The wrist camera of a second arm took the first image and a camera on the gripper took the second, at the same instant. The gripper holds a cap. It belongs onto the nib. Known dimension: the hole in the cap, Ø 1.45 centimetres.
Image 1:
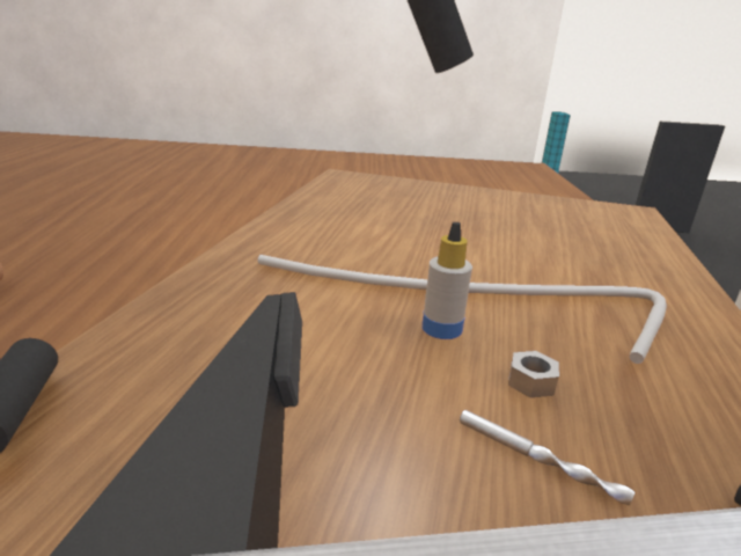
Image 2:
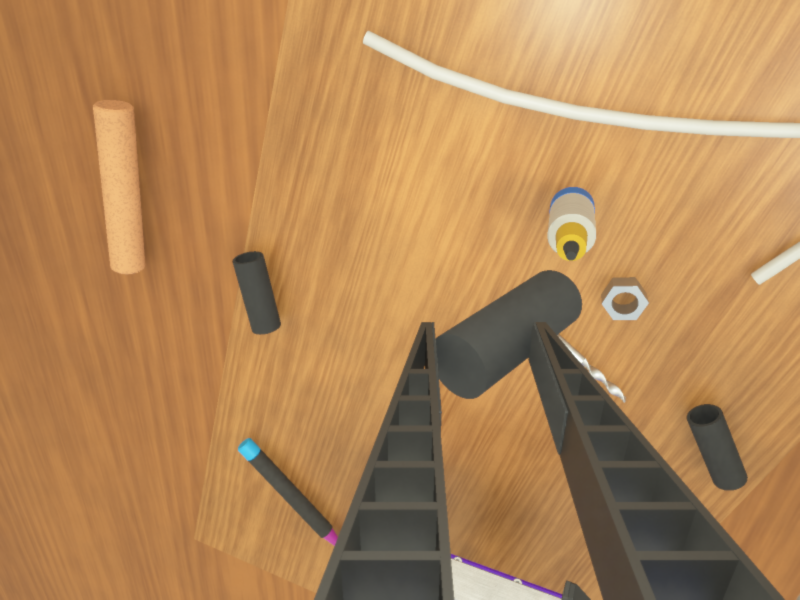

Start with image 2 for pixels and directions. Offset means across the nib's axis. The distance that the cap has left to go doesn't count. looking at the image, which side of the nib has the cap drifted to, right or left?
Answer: left
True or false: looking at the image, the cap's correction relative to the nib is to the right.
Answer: True
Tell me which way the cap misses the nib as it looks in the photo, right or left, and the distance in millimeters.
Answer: Left, 4.8 millimeters
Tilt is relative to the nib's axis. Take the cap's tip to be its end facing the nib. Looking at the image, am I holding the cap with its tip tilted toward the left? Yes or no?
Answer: No
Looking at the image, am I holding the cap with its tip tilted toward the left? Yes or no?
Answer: No
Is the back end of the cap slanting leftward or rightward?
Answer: It slants leftward.
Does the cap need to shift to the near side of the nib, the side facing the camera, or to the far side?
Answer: far
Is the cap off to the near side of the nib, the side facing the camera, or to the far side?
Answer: near
